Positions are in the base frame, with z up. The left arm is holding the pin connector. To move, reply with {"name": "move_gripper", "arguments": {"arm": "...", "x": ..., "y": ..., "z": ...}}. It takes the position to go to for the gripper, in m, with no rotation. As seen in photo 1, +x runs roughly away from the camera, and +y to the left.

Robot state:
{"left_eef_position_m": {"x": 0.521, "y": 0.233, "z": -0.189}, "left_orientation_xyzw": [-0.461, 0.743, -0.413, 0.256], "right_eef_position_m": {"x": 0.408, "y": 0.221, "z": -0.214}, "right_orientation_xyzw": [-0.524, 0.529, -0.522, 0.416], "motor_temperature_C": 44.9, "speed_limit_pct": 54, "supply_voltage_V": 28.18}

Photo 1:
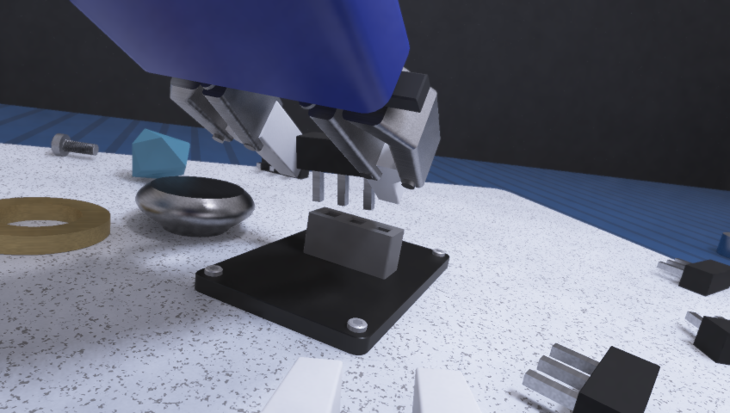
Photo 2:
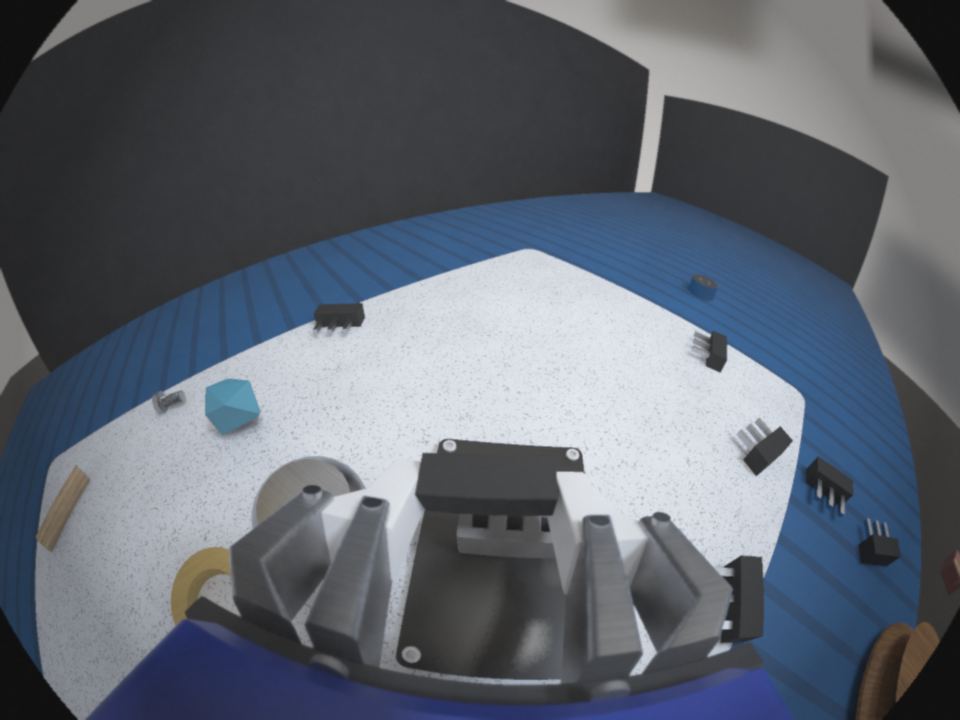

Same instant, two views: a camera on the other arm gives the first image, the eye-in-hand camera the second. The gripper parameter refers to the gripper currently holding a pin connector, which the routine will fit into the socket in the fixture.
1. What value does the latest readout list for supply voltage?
28.18 V
